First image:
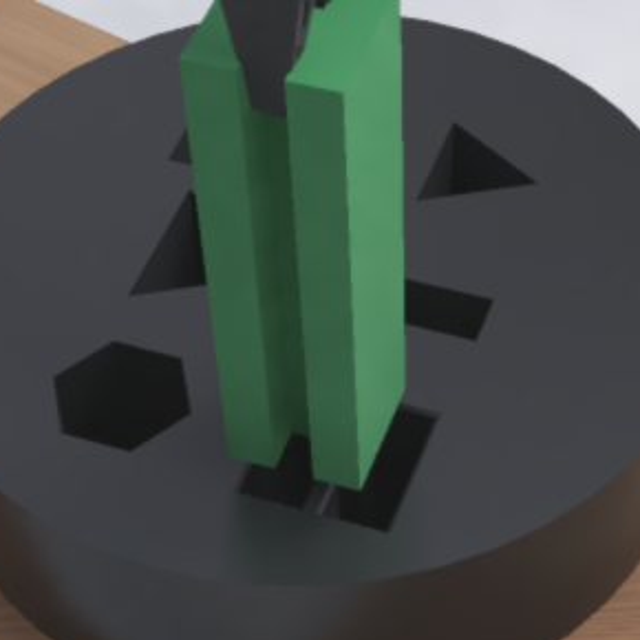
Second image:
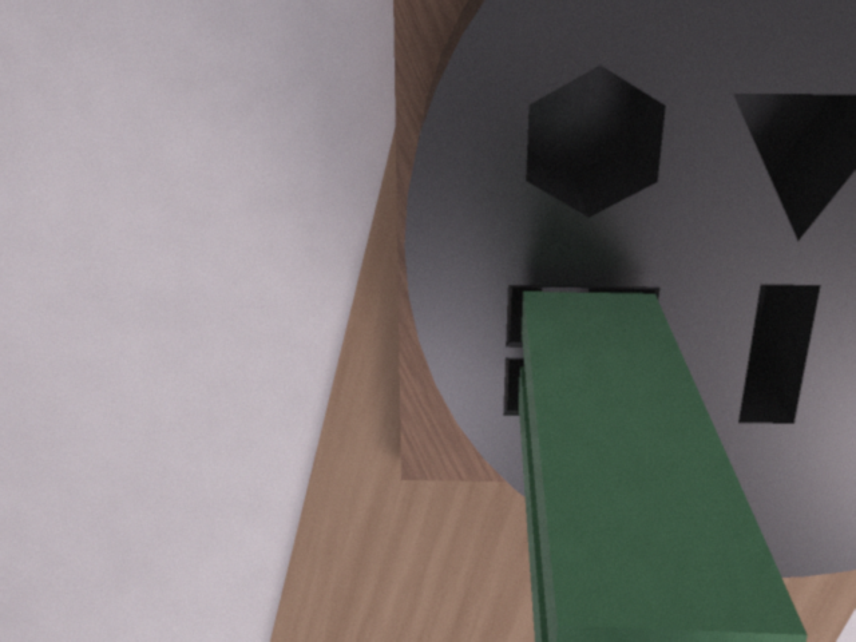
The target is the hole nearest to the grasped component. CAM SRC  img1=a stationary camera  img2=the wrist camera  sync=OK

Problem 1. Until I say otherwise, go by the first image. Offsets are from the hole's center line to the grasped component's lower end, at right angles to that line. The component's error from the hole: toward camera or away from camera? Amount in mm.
Away from camera, 2 mm.
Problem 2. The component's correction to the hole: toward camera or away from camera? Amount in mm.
Toward camera, 2 mm.
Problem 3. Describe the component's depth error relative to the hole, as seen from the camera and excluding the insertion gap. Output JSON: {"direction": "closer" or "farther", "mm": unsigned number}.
{"direction": "farther", "mm": 2}
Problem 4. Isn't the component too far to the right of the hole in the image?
No
